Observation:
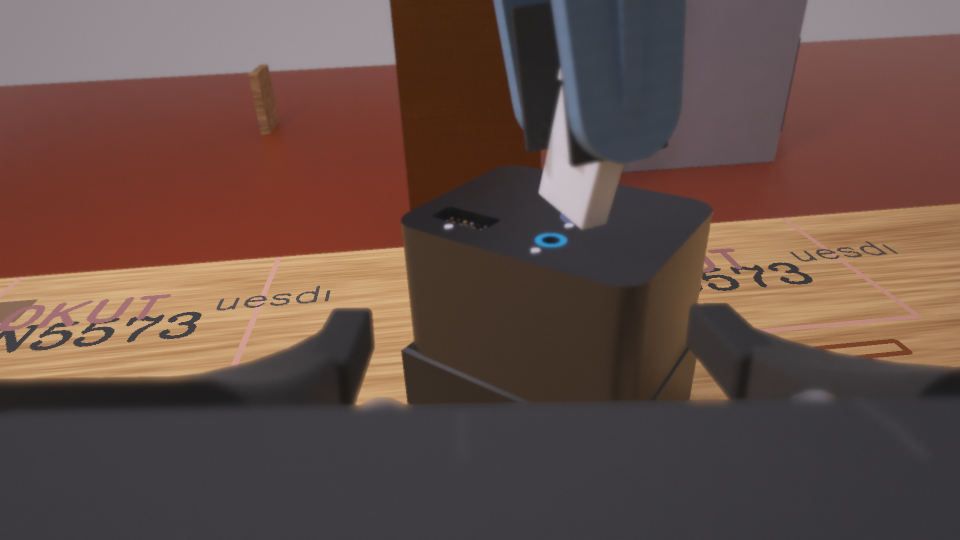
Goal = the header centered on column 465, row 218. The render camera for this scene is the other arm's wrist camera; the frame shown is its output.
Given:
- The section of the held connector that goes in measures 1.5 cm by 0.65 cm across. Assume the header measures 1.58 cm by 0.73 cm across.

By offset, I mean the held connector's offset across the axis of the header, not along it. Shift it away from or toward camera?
Away
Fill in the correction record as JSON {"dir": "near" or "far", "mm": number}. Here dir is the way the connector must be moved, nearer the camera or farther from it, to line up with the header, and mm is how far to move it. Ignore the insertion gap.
{"dir": "far", "mm": 16.6}
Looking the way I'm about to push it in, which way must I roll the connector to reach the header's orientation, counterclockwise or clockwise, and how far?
Counterclockwise, 23°.
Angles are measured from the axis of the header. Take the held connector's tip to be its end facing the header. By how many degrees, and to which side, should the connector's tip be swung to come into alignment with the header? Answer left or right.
10 degrees, right
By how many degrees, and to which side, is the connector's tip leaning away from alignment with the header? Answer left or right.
10 degrees, left
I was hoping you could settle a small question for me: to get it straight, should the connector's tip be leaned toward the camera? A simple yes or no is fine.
Yes
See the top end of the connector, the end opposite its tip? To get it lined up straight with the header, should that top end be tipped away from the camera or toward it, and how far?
Away from the camera, 8 degrees.
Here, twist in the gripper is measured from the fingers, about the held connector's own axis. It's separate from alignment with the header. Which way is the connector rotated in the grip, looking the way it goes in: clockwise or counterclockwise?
counterclockwise
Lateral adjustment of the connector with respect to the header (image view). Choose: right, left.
Left
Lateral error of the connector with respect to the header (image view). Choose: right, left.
Right
